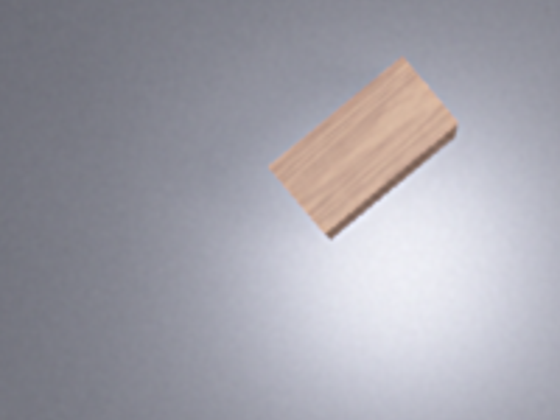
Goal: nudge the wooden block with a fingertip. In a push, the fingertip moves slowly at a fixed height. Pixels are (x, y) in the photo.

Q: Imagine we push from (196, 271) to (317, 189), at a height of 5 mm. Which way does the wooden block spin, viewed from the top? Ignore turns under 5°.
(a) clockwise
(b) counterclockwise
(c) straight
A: c
